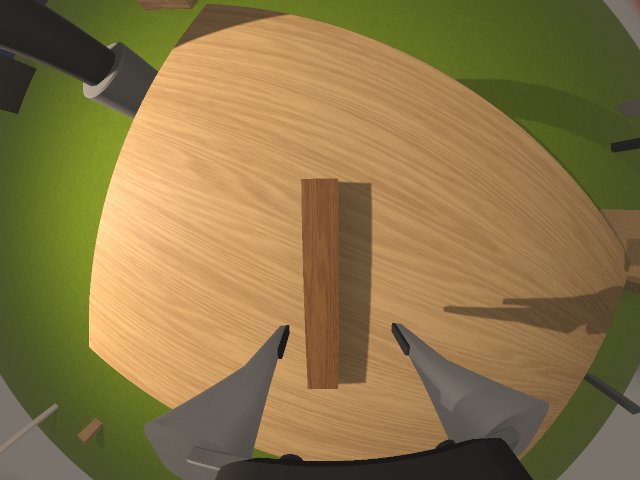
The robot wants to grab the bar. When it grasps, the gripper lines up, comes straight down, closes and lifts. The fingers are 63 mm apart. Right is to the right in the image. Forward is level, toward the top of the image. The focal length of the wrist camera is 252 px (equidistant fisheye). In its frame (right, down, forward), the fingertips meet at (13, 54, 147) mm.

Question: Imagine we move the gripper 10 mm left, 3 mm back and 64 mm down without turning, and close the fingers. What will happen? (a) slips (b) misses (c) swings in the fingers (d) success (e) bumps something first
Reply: b

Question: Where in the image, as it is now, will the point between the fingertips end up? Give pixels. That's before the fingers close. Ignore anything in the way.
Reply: (324, 299)
